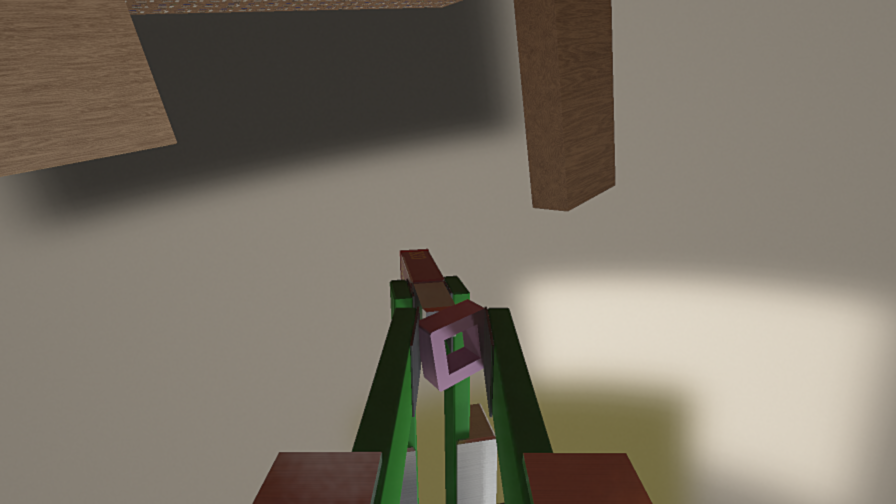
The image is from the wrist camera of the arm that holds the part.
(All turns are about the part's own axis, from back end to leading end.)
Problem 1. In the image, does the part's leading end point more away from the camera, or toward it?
Away

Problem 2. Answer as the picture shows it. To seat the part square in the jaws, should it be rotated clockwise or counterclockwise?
Clockwise
